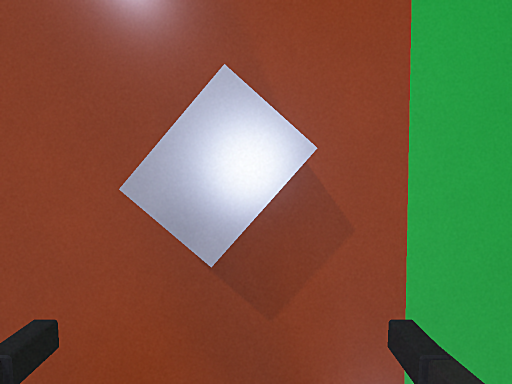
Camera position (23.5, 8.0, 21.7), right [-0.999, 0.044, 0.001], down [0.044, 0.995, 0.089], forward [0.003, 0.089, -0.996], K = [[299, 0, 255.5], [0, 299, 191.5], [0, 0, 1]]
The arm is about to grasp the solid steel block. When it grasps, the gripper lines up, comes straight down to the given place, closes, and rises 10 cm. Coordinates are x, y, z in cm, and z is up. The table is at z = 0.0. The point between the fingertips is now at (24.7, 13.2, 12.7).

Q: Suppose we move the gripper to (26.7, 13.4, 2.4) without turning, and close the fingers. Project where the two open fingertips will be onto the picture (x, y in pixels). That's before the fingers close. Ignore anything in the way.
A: (131, 249) and (287, 249)

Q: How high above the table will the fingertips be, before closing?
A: 2.4 cm

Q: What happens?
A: It slips out as the fingers close.

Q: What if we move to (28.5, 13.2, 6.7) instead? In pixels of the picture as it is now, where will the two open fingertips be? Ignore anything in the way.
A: (63, 271) and (262, 271)
